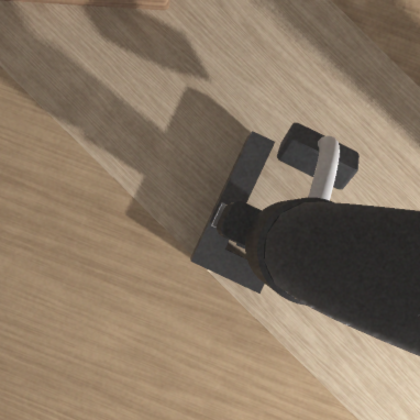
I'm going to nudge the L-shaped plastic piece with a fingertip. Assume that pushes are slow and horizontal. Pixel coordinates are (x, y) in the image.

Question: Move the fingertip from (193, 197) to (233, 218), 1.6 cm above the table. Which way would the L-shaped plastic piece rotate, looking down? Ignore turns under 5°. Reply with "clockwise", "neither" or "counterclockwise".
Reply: neither
